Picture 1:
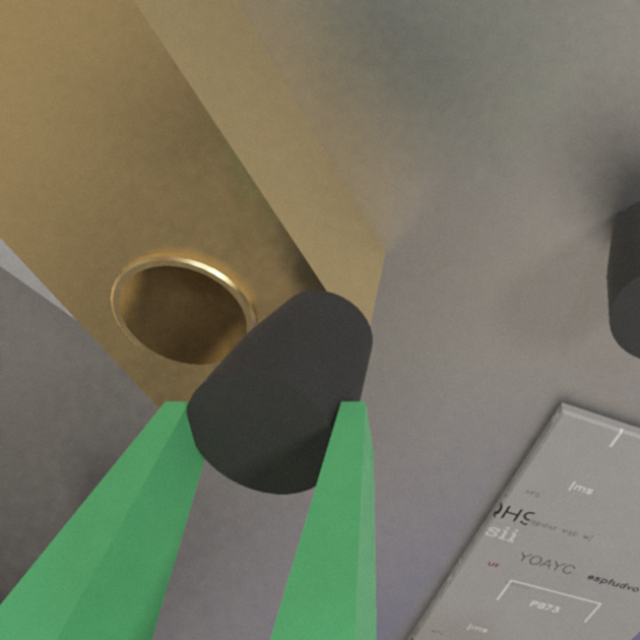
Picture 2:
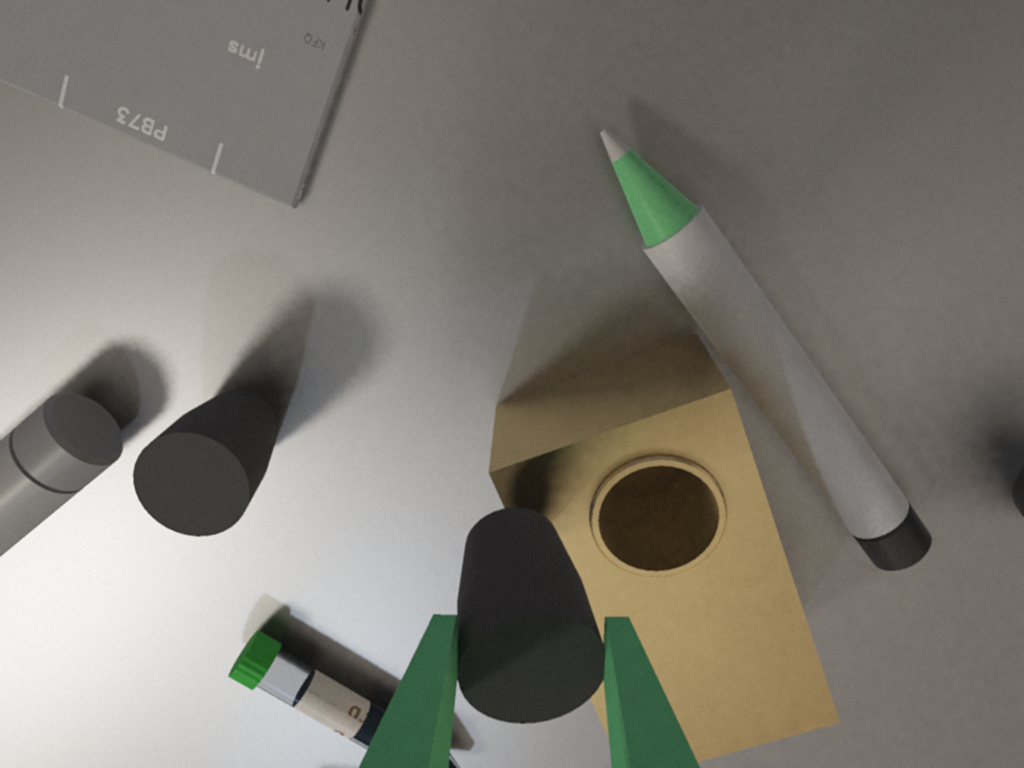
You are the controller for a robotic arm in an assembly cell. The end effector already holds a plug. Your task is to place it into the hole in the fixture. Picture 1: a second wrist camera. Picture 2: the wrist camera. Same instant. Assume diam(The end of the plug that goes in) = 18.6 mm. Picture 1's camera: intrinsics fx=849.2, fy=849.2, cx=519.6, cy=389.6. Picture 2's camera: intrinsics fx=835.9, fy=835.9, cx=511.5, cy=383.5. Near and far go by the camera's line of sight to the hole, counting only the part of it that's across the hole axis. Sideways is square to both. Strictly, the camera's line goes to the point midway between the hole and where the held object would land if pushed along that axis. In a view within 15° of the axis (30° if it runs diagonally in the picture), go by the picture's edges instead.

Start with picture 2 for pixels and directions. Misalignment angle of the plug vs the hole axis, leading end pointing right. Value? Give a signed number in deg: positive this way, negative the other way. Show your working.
Leading end at (511, 545)
20 mm back along its center line: (527, 639)
If it were straight, that would be at (508, 625)
The difference has a component of 16.9 px right
At about 7.37 px/mm, that's 16.9 / 7.37 = 2.3 mm
Its back end leans asin(2.3 / 20) = 7° that way, so its leading end points left
Answer: -7

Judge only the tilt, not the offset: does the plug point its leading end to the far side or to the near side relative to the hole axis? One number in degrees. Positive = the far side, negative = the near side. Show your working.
Leading end at (511, 545)
20 mm back along its center line: (527, 639)
If it were straight, that would be at (508, 625)
The difference has a component of 17.0 px to the far side
At about 6.17 px/mm, that's 17.0 / 6.17 = 2.8 mm
Its back end leans asin(2.8 / 20) = 8° that way, so its leading end points to the near side
Answer: -8
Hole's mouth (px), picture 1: (183, 317)
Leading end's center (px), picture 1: (325, 333)
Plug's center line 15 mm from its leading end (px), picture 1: (290, 389)
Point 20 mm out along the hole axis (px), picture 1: (142, 403)
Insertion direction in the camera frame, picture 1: [0.00, -0.67, 0.74]
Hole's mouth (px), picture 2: (658, 519)
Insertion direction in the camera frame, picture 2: [0.02, -0.36, 0.93]
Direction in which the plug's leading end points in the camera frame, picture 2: [-0.11, -0.46, 0.88]
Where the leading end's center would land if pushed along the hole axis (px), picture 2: (512, 526)
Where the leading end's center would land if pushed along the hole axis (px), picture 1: (331, 309)

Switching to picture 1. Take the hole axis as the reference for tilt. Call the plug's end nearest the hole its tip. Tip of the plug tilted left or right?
Right

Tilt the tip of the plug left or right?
Left
